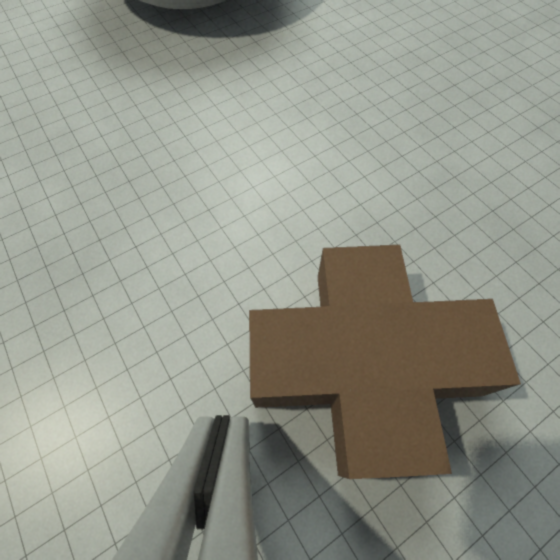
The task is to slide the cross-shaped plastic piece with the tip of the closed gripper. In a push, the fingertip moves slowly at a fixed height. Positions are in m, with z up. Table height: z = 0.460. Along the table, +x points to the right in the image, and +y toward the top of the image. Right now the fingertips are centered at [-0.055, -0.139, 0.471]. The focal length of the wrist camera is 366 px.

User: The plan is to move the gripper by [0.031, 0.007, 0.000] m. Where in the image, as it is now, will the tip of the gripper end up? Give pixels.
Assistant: [326, 404]

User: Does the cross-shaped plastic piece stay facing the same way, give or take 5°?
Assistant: Yes

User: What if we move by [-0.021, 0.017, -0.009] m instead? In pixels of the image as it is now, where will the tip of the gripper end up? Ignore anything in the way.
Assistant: [168, 377]

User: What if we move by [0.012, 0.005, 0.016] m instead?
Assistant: [262, 405]

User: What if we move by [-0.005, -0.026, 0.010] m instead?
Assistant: [188, 543]

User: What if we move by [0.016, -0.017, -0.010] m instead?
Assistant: [277, 493]

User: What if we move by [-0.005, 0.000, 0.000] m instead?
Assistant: [206, 430]
